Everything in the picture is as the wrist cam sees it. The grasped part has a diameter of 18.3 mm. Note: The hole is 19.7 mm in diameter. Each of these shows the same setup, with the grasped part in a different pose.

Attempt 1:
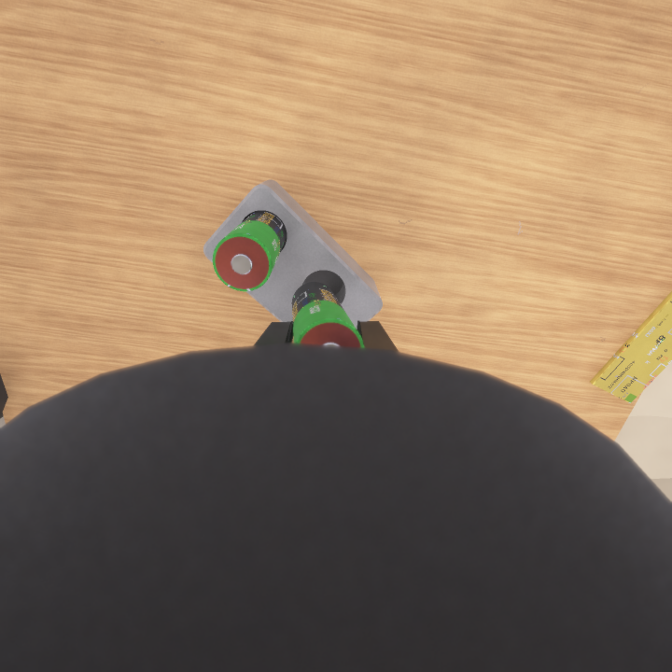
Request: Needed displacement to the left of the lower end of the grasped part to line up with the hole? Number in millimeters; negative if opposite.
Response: -4

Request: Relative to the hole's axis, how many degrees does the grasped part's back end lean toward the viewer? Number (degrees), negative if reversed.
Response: 9

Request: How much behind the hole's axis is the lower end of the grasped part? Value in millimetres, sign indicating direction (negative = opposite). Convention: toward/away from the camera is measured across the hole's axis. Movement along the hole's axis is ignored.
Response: 1

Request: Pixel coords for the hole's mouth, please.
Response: [323, 291]

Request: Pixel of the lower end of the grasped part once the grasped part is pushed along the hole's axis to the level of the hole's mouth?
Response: [314, 293]

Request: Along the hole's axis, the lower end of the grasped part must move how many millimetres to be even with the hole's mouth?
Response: 13 mm

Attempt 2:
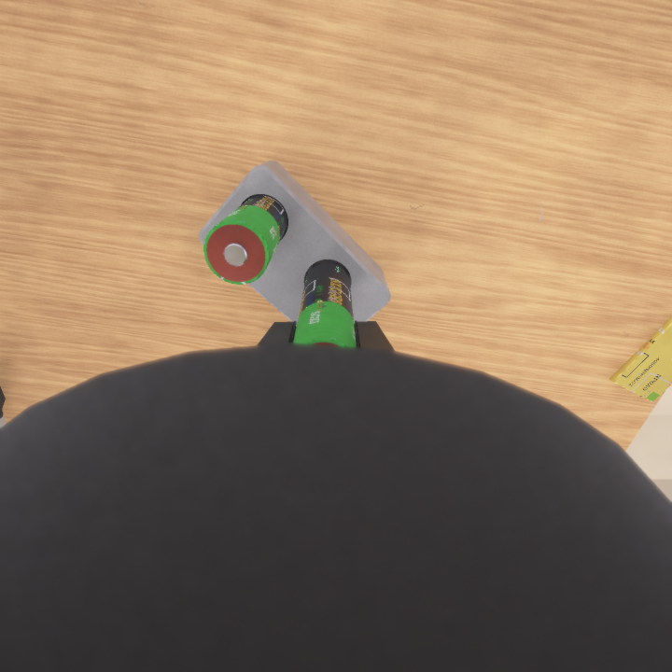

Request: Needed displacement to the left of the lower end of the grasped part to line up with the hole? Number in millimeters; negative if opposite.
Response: 0

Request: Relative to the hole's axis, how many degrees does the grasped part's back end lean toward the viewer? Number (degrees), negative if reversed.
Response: 0

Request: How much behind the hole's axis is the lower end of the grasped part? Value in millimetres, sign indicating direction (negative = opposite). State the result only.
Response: 0

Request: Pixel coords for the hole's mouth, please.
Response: [327, 282]

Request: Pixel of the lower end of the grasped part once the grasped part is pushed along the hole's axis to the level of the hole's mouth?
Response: [327, 282]

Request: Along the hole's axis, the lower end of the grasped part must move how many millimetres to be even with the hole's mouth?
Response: 2 mm

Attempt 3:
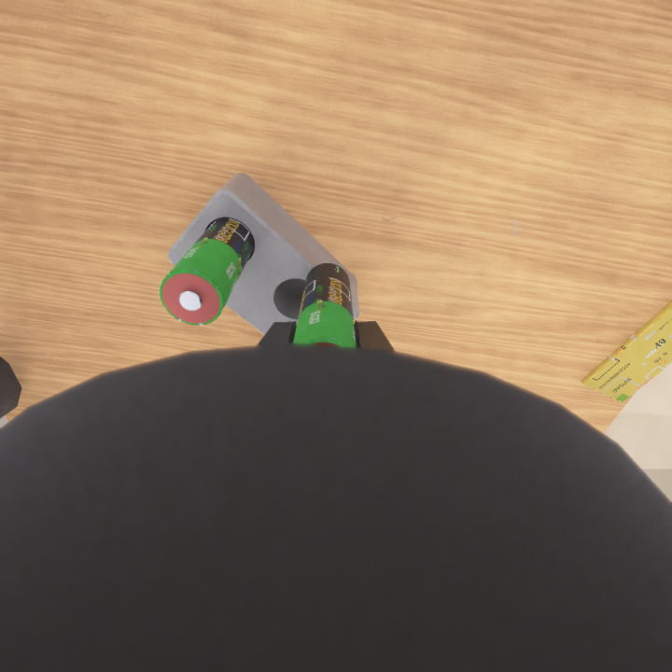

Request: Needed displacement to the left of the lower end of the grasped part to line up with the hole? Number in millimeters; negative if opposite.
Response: 12

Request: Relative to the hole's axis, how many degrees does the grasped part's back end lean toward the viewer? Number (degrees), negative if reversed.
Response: 6

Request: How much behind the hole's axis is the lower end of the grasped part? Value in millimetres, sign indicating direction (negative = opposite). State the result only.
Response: -10

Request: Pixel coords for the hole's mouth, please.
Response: [296, 299]

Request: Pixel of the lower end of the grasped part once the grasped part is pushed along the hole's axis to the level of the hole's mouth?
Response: [327, 283]

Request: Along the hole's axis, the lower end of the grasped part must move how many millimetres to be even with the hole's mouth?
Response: 1 mm

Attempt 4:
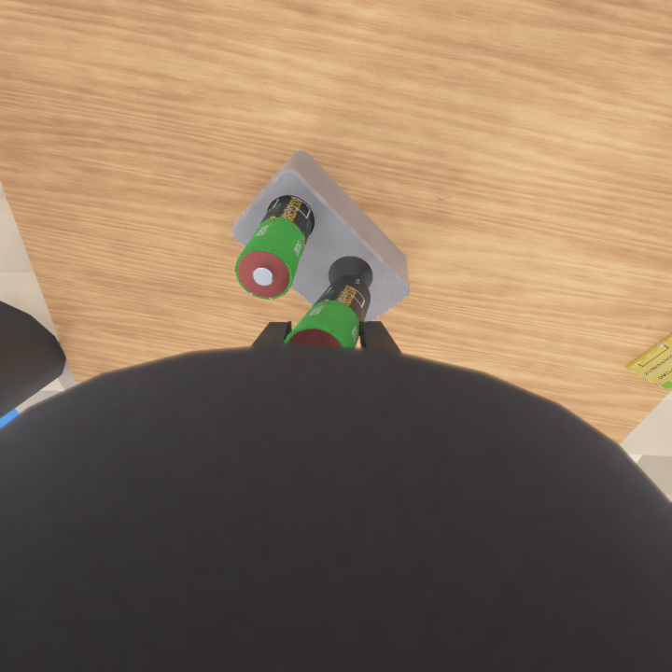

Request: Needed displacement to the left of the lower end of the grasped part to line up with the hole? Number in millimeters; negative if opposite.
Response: 0

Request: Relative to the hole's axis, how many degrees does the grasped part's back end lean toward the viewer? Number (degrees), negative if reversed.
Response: 17

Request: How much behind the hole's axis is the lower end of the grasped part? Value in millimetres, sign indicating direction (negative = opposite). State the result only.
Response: 2

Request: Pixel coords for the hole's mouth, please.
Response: [350, 276]

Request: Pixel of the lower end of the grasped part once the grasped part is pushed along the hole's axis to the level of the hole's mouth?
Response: [350, 280]

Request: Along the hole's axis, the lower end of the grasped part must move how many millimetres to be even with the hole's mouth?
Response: 15 mm

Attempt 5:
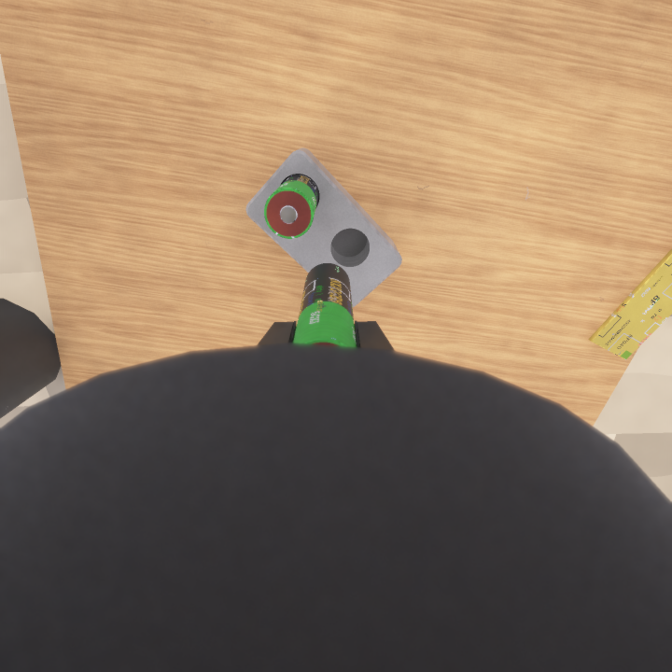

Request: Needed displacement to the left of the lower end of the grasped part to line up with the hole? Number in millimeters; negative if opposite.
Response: -11

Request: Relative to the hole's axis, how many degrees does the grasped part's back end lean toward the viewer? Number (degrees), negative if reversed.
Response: 0

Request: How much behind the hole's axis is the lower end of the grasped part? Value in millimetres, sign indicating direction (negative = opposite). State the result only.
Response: 3

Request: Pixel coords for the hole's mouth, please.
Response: [350, 248]

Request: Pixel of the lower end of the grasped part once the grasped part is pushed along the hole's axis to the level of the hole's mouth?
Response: [328, 254]

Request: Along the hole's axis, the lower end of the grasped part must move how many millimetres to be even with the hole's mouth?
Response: 43 mm

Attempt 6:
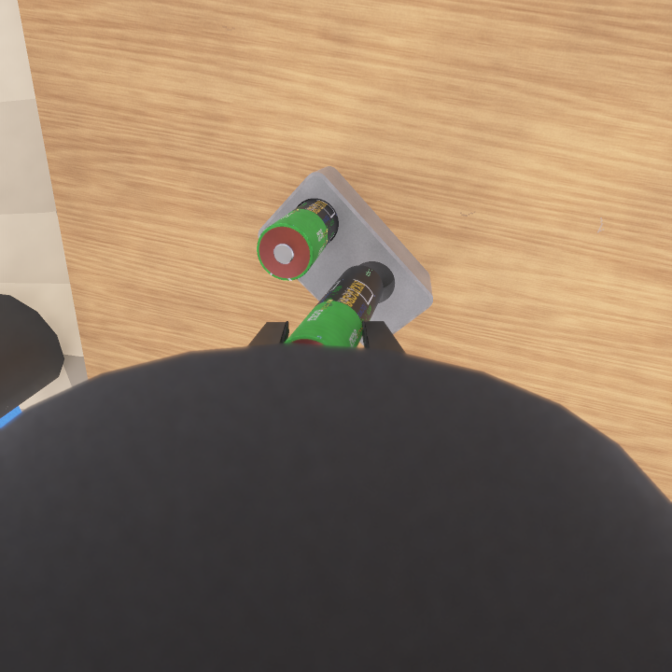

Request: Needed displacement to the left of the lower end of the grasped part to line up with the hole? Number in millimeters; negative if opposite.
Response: -4

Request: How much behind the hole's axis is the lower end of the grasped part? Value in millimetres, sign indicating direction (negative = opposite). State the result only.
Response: -2

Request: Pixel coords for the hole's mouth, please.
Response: [372, 283]

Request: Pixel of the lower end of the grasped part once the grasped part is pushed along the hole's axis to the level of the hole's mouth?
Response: [364, 277]

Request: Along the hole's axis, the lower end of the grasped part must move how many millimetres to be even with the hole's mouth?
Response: 13 mm

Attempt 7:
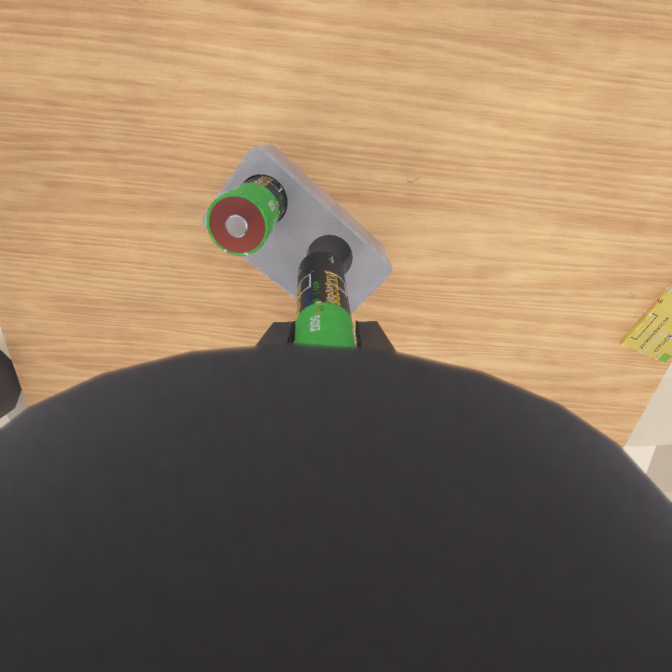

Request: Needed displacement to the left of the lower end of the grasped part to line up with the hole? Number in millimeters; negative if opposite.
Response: -3

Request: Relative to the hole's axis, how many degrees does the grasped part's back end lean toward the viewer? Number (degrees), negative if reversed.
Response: -7

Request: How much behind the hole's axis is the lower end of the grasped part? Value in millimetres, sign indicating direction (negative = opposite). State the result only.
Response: 3

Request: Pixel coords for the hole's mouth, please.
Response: [329, 258]

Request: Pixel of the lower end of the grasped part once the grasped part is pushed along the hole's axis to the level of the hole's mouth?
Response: [321, 263]

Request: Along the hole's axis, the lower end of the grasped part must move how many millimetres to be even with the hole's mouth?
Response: 11 mm
